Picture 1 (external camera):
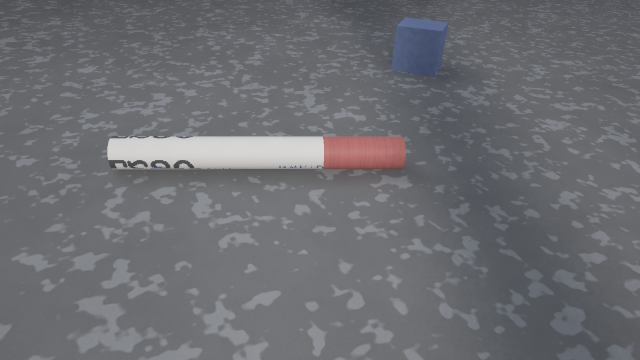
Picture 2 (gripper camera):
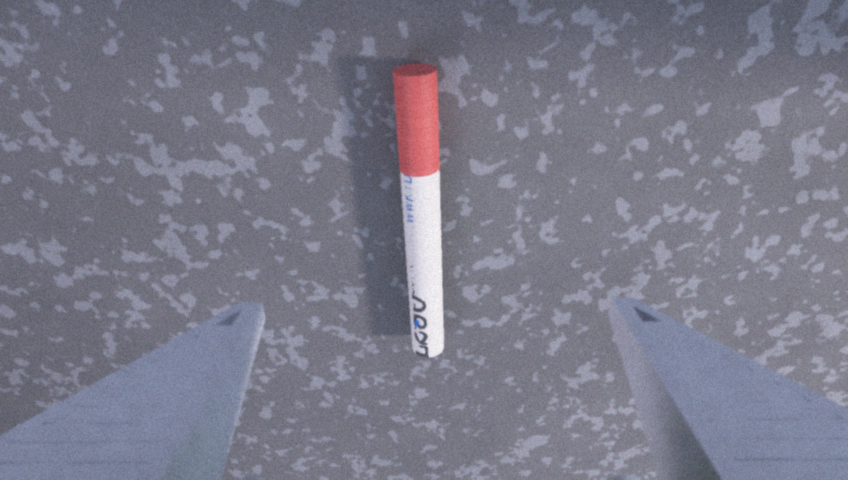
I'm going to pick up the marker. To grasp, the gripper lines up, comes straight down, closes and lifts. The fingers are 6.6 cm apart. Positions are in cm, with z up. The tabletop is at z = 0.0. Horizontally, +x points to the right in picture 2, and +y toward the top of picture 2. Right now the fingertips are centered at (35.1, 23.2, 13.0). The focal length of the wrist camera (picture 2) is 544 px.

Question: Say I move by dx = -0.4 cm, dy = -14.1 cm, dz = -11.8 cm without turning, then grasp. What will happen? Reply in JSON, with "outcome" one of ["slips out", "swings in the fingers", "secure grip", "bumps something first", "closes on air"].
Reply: {"outcome": "closes on air"}

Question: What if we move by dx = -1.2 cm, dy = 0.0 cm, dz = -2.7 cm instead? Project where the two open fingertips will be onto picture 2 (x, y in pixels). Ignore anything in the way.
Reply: (241, 233) and (525, 229)

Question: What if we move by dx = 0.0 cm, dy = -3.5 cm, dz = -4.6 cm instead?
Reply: (322, 297) and (544, 295)

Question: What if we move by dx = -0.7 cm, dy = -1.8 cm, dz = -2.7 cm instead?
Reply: (274, 292) and (537, 289)
